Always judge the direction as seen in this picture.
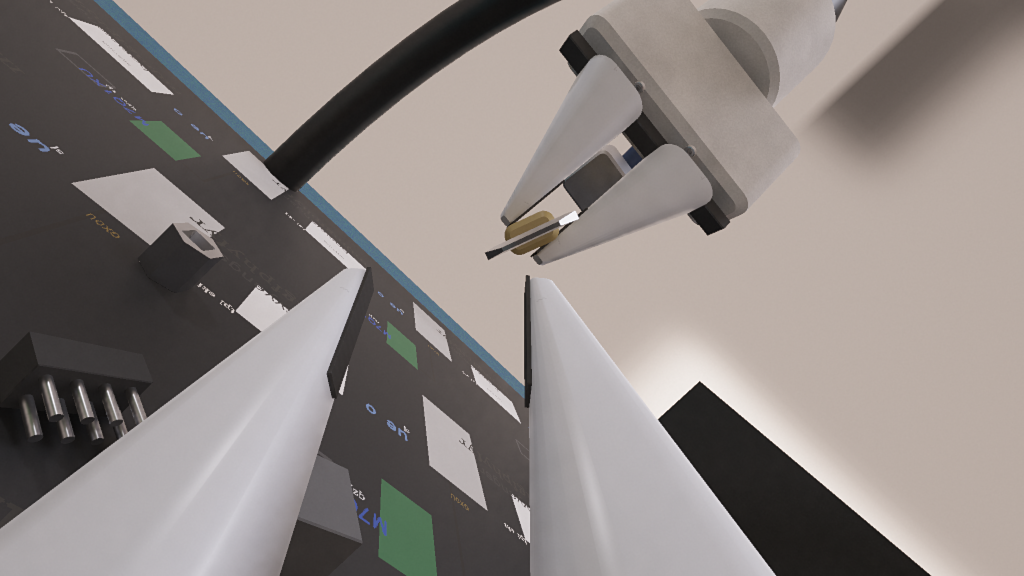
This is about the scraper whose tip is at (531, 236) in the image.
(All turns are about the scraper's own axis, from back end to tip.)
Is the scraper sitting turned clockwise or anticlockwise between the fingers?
clockwise
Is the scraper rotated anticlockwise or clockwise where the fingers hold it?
clockwise
